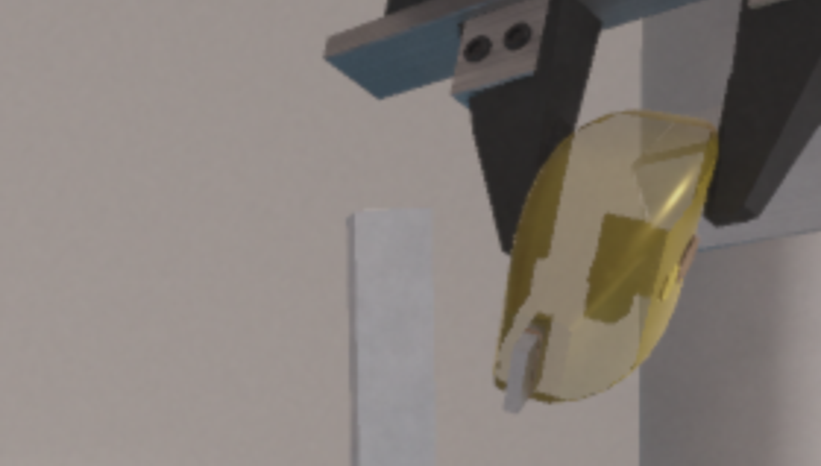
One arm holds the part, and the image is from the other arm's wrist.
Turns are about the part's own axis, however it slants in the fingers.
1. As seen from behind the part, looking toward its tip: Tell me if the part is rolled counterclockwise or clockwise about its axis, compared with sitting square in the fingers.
counterclockwise
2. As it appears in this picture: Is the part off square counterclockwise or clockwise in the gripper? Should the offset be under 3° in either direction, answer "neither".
clockwise
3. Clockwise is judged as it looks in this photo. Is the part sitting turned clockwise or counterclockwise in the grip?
clockwise
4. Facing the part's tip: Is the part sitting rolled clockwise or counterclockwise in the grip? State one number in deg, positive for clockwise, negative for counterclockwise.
29
